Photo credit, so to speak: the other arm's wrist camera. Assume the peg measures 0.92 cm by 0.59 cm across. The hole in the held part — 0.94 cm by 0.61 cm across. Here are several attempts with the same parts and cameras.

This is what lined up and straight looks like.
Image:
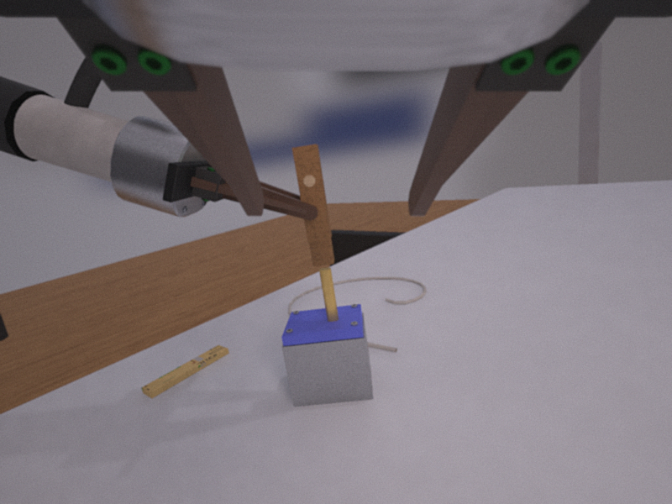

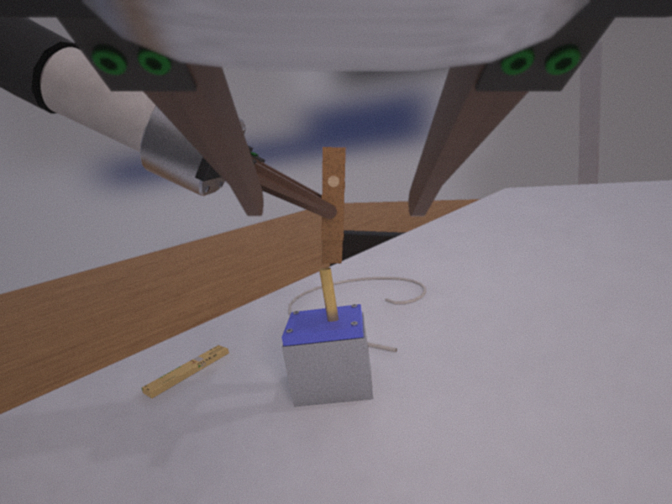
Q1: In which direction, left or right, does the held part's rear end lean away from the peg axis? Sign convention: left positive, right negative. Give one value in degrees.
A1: -10
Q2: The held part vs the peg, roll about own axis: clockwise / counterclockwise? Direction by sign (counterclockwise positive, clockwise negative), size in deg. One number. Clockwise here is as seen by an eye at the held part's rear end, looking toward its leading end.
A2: 3
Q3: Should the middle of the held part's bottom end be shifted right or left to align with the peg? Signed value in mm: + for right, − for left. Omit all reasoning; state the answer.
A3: -6
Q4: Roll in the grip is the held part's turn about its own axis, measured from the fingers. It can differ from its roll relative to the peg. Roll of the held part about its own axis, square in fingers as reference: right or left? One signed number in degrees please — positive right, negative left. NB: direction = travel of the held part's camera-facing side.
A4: 0
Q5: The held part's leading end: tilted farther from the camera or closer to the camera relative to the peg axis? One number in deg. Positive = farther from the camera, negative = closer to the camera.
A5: 1
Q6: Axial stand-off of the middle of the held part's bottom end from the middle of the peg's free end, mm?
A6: 2 mm

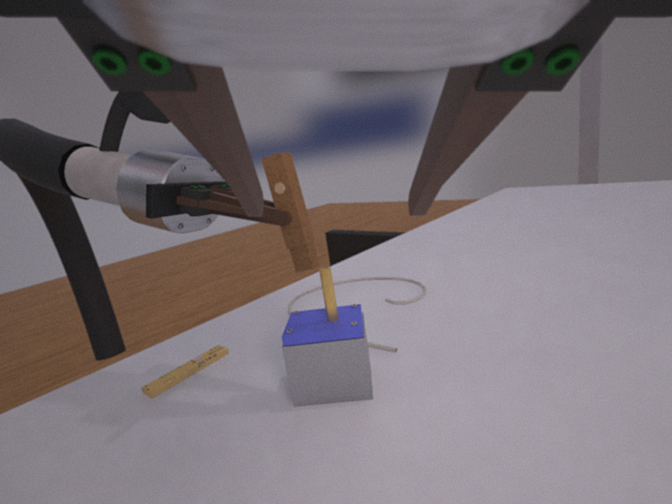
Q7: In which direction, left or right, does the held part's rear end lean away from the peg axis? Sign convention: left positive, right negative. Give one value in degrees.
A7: 6
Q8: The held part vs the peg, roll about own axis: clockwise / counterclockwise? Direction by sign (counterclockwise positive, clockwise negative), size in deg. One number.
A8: -16
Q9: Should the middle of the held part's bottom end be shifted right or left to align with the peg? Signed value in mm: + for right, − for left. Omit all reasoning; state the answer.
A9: 13
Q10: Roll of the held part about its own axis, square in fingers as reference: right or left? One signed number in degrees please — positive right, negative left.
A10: 0
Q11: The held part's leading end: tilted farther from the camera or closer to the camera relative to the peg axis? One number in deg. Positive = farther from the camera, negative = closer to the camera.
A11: -8
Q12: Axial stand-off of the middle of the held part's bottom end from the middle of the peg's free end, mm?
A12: 3 mm

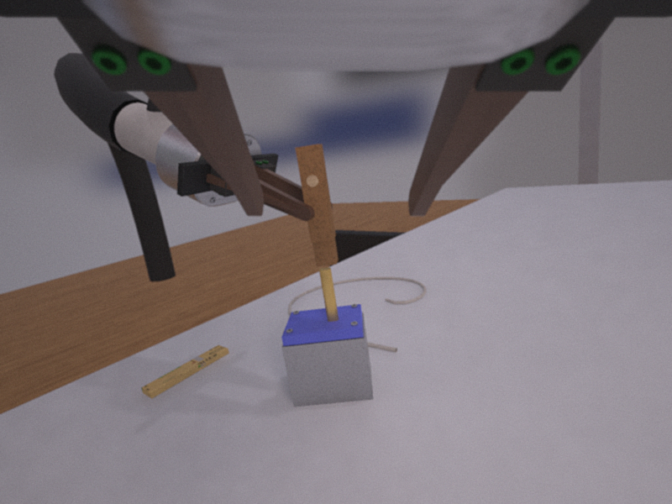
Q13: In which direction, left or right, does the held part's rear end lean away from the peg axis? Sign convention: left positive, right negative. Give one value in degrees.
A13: 0
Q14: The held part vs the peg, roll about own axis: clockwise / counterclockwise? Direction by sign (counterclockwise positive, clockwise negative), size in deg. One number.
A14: -3
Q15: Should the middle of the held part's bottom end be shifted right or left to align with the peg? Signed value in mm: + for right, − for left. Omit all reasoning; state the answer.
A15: -3
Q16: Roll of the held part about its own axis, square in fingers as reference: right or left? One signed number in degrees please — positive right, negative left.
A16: 24
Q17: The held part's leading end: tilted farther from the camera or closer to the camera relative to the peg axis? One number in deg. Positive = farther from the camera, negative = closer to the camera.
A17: 0
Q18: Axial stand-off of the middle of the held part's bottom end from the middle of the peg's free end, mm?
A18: 4 mm

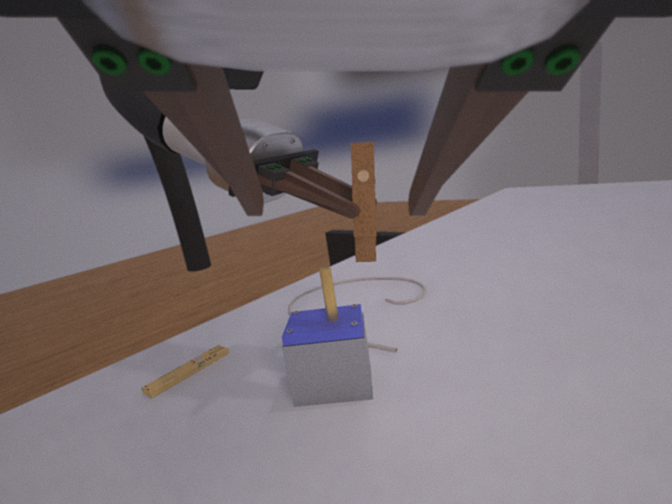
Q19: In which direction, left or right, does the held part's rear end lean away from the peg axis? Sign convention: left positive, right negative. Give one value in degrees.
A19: -6
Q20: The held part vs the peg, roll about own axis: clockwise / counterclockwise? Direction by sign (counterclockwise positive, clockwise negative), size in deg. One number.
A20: -1
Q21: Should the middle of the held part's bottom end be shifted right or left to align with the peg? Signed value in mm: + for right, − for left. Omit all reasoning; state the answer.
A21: -32
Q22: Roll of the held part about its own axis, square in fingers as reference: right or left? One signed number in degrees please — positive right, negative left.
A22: 30
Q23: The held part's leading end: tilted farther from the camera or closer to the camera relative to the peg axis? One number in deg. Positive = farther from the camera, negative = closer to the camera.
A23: -9
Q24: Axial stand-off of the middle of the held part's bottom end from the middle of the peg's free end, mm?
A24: 2 mm

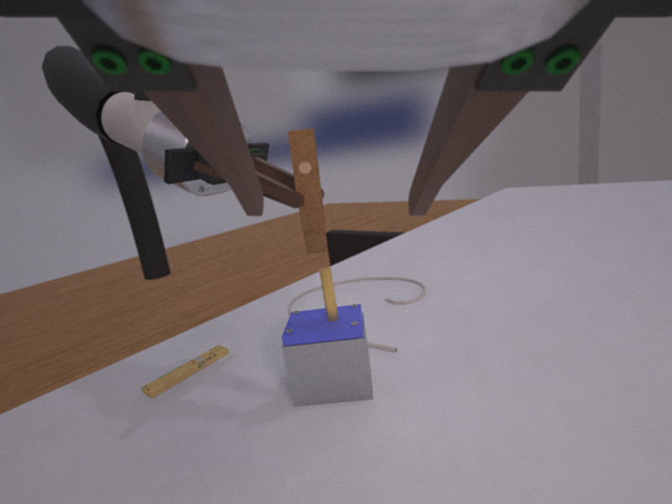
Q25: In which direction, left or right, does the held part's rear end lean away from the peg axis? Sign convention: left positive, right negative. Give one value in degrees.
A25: -2
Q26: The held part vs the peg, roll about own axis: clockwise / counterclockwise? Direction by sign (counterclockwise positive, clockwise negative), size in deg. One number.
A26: 3
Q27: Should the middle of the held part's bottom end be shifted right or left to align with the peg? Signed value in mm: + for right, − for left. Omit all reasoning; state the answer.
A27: 4
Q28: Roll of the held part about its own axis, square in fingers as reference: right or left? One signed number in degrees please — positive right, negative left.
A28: 30
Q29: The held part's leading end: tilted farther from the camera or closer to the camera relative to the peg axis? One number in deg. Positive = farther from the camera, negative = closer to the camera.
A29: 7
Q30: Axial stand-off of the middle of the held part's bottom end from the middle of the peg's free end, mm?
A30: 15 mm

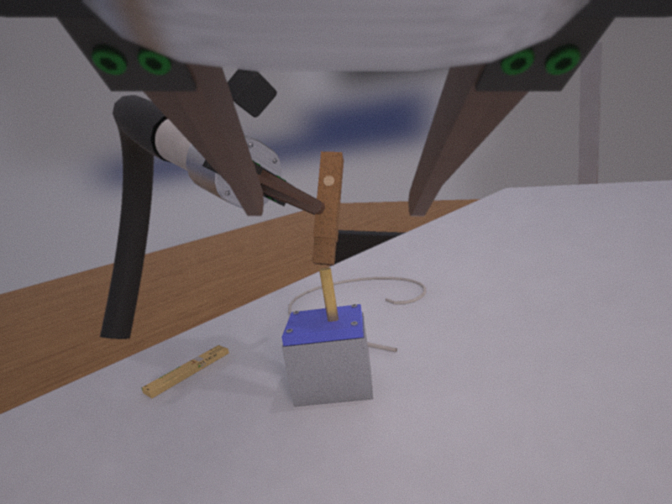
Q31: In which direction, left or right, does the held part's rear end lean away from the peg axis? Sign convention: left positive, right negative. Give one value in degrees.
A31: -14
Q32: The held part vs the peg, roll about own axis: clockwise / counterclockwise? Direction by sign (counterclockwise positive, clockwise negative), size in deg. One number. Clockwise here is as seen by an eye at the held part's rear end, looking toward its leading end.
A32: -3
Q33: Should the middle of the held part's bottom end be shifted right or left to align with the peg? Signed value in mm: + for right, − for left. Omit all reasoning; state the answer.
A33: 1
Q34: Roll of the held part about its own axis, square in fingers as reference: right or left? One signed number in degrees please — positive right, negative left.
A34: 20
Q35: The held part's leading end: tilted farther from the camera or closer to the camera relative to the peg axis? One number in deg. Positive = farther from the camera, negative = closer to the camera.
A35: -23
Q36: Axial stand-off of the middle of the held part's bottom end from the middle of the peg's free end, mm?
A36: 4 mm

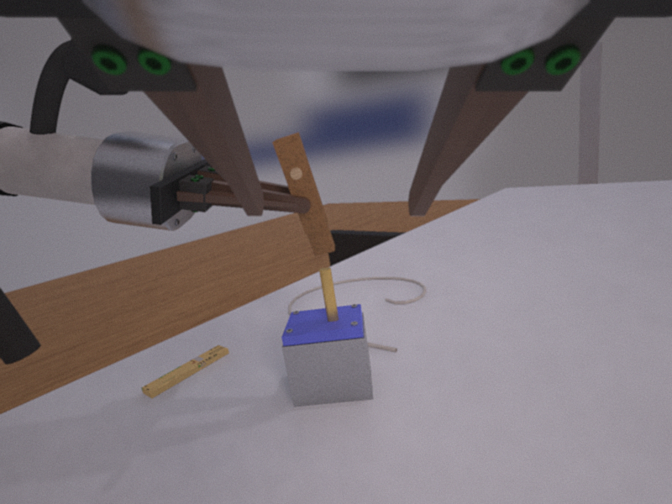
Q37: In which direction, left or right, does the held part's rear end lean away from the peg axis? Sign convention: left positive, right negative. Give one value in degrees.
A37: 9
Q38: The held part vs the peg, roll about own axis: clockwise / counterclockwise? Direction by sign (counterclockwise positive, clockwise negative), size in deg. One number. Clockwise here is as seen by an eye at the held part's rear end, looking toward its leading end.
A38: 0
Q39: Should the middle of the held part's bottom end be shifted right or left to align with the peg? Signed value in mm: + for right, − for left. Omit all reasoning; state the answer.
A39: -2
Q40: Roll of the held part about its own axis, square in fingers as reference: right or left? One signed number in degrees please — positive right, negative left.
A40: 0
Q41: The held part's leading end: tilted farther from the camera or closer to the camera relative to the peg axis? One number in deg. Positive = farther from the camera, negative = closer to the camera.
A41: 8
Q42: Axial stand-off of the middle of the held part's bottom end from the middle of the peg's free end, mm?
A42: 14 mm
